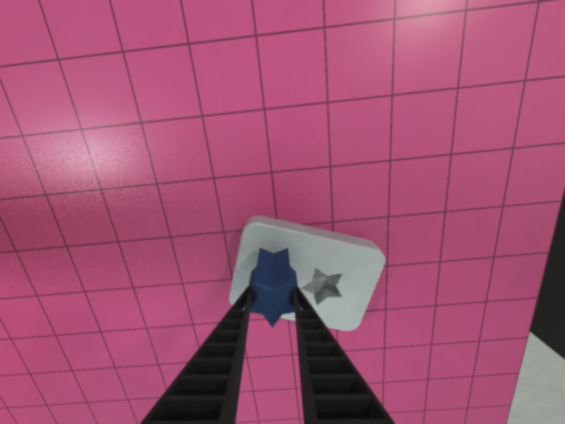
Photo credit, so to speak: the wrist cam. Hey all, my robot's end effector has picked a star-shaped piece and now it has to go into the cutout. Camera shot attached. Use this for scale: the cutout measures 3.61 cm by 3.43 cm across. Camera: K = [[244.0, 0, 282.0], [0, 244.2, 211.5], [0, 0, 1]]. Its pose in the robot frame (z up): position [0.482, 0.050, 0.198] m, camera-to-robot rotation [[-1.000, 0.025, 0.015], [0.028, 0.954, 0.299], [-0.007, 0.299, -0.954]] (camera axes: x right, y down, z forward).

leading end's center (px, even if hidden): (273, 264)
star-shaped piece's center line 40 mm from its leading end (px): (272, 296)
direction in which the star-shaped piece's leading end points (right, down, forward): [-0.02, -0.29, 0.96]
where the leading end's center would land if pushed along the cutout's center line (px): (274, 260)
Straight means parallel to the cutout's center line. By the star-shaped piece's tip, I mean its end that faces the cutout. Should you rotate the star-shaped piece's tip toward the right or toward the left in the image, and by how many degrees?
Toward the right, 2°
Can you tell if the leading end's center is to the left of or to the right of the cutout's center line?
left
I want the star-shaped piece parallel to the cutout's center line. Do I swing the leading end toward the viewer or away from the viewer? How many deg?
0°
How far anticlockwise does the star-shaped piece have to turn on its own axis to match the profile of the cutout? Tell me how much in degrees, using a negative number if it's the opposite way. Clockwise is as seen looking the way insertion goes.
-12
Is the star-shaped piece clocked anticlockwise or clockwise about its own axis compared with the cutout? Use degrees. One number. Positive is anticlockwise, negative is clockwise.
12
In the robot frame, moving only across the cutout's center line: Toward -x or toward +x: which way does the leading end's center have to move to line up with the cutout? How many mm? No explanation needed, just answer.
-x, 39.6 mm
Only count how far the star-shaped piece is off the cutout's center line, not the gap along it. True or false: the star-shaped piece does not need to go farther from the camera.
False
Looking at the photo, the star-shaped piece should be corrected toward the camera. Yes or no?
No
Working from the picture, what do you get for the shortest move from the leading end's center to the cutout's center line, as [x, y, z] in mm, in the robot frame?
[-39.6, 25.3, 0.0]
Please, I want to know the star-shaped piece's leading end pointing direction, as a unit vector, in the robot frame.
[0.03, 0.01, -1.00]
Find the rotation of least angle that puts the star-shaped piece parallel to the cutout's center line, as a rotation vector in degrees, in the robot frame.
[0, 2, 0]
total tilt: 2°
